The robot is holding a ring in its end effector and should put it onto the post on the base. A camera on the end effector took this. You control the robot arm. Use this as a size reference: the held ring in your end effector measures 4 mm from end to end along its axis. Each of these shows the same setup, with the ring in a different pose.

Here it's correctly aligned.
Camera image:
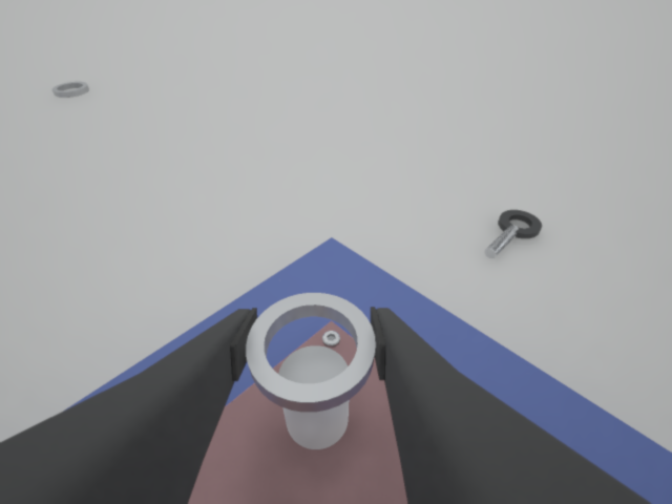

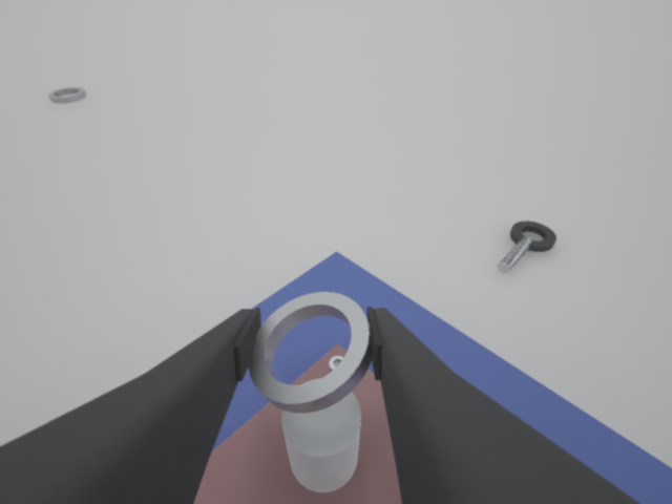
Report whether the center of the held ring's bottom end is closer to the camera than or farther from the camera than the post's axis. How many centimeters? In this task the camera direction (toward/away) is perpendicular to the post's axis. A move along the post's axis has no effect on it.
0.93 cm farther
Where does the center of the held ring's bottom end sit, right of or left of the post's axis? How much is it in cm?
0.06 cm left
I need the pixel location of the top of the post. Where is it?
(321, 414)

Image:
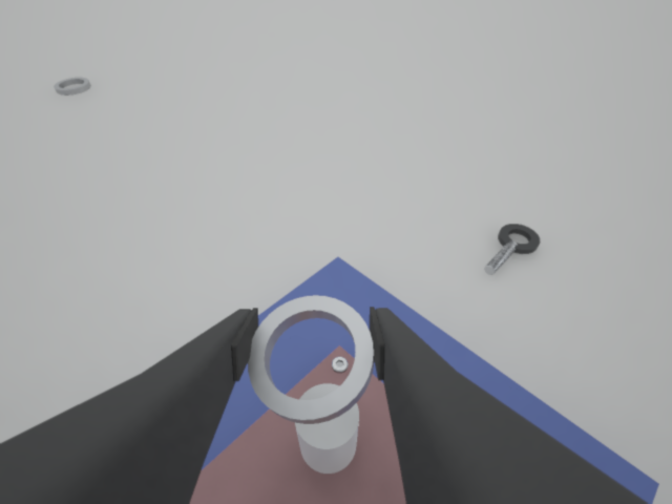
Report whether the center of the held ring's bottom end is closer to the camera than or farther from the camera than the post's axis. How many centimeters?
0.29 cm farther
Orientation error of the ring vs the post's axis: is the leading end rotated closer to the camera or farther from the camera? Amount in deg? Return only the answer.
8.3 deg farther
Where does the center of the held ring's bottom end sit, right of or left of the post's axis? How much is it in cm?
0.21 cm left
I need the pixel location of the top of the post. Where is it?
(326, 414)

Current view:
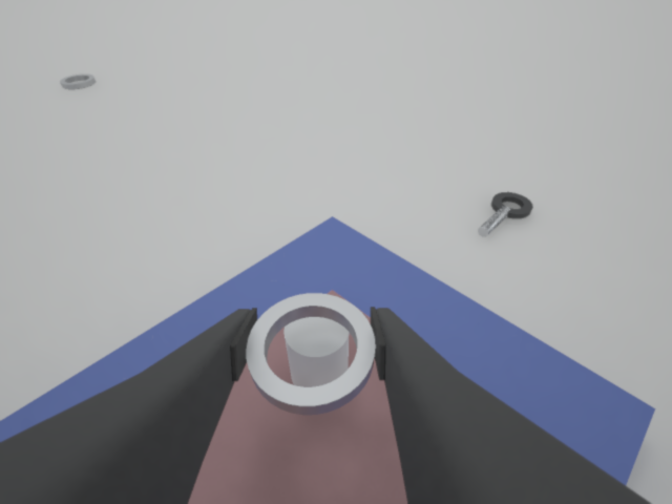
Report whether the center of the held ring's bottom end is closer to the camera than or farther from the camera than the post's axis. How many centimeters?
1.21 cm closer
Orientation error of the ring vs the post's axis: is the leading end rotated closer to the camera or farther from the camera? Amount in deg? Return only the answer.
1.9 deg farther
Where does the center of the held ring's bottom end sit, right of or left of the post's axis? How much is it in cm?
0.14 cm left
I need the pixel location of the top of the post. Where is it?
(316, 328)

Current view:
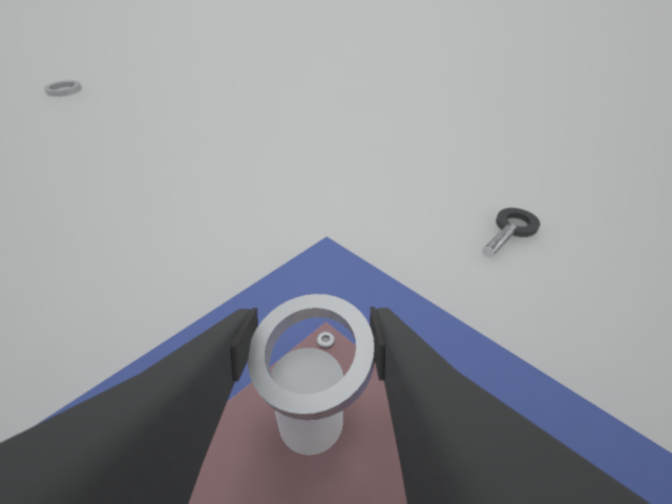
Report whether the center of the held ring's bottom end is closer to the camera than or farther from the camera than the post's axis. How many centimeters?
0.16 cm farther
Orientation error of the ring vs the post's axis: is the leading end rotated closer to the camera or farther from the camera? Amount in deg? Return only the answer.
6.5 deg farther
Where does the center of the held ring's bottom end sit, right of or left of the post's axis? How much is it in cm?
0.19 cm right
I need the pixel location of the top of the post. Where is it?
(306, 379)

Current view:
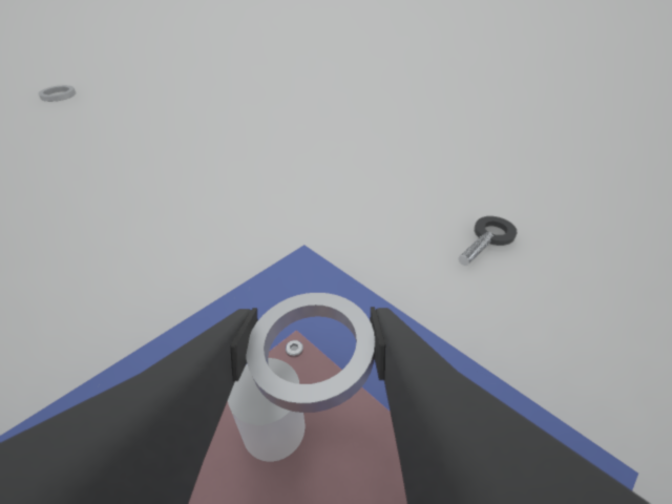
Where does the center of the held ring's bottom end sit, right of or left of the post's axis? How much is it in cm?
1.11 cm right
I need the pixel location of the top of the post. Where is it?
(263, 389)

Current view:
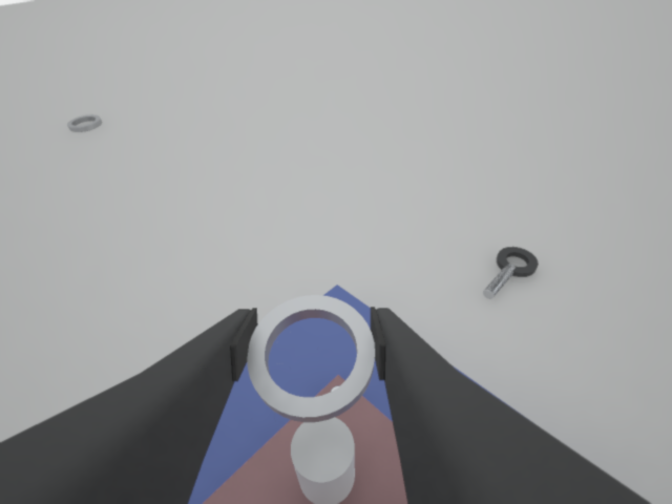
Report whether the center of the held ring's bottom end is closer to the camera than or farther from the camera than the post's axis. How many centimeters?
0.62 cm farther
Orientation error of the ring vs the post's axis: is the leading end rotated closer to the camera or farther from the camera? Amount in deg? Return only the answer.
9.4 deg farther
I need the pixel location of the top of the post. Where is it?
(322, 446)

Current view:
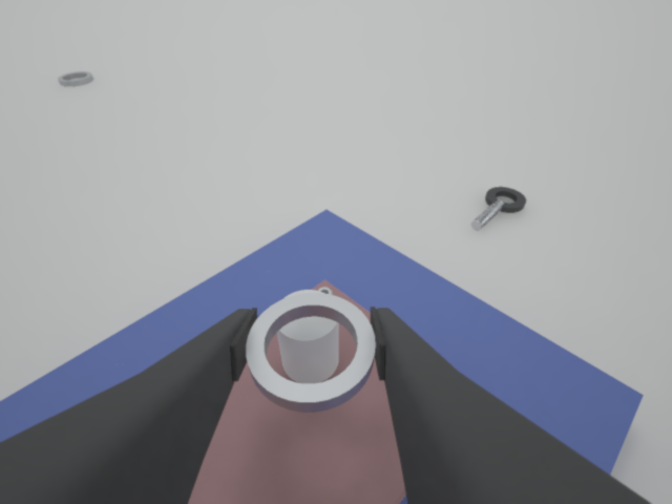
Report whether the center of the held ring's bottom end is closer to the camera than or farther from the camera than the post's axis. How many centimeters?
1.52 cm closer
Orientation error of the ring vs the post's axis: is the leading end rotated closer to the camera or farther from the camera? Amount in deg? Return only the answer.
0.0 deg
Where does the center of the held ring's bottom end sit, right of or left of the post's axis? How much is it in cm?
0.04 cm right
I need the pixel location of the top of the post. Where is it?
(306, 313)
